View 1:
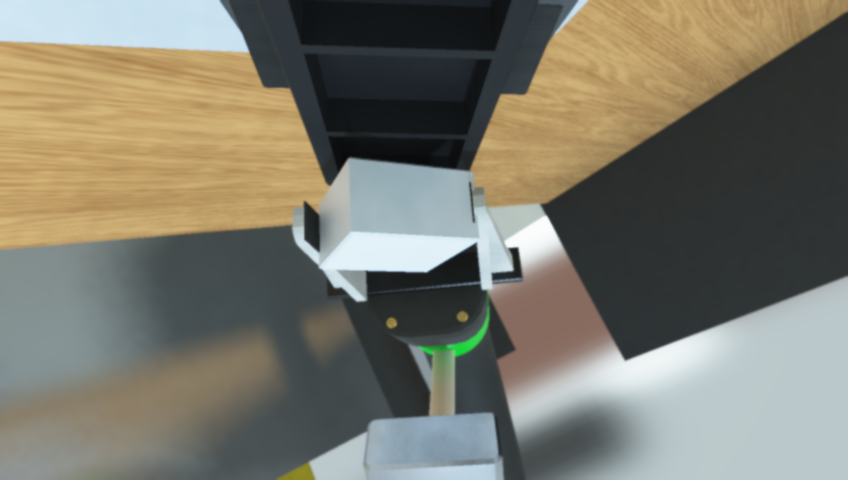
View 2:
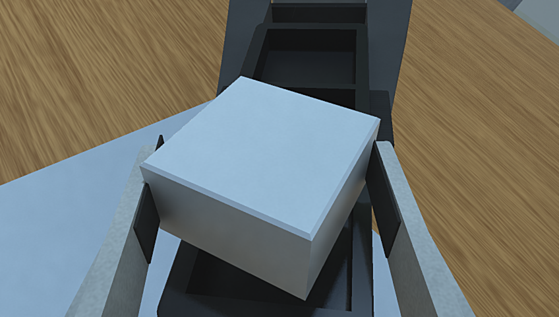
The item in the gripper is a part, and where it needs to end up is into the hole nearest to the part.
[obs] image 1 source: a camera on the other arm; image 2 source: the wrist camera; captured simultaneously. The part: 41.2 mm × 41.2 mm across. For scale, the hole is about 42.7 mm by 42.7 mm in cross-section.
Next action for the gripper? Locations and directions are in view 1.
Swing the part's rear end 4° to the left and 4° further from the camera, pivoting on its leading end. Turn it 20° anticlockwise, as seen from its rear end. Move the part 1.9 mm to the right and 1.4 mm further from the camera. Then guide it straight in.
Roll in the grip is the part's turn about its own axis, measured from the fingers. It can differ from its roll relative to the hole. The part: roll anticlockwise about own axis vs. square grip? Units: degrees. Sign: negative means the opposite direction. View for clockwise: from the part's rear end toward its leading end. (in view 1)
-30
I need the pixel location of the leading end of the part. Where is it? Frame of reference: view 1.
x=391, y=188
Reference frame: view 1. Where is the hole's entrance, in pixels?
x=396, y=162
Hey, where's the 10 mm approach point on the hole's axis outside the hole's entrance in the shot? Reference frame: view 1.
x=396, y=189
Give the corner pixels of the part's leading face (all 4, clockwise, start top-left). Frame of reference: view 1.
x=350, y=157, x=469, y=170, x=421, y=211, x=320, y=203
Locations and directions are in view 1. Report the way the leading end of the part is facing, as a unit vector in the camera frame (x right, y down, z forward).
[-0.07, -0.96, 0.28]
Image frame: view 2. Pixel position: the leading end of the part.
x=269, y=205
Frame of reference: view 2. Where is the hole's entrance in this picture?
x=277, y=230
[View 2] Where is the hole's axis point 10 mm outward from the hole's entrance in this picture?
x=275, y=209
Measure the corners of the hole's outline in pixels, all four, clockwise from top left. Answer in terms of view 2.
x=223, y=170, x=353, y=178, x=351, y=311, x=185, y=293
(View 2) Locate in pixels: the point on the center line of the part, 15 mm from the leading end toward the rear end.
x=268, y=166
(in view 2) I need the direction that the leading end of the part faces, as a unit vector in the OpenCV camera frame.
[-0.01, 0.73, 0.69]
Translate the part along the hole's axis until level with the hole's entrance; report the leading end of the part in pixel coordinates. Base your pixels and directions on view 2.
x=272, y=225
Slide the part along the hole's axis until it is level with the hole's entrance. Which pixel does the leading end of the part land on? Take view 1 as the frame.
x=391, y=160
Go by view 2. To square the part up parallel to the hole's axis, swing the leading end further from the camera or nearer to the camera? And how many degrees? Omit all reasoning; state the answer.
3° further
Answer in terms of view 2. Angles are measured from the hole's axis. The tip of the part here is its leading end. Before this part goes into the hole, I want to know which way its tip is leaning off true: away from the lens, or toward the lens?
Toward the lens
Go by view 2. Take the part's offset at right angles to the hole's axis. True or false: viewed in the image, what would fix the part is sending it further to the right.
True
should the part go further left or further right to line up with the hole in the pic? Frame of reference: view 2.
further right
